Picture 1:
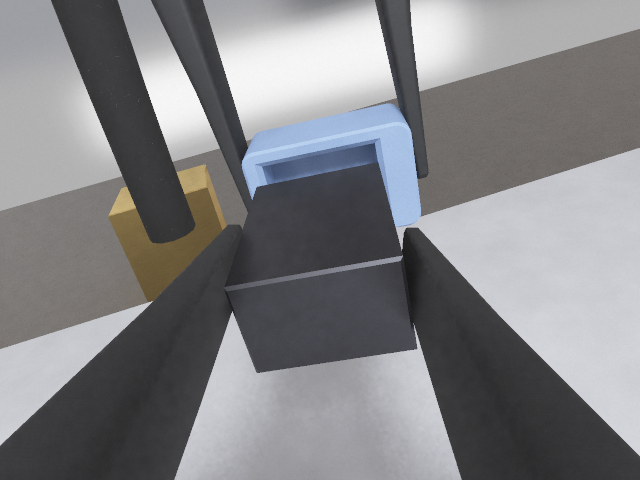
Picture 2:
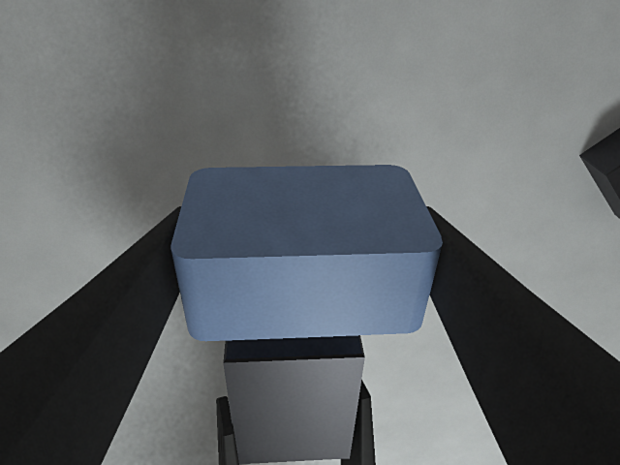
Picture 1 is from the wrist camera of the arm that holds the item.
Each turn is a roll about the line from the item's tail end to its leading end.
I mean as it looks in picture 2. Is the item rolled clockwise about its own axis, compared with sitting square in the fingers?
yes

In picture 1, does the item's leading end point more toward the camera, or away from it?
away
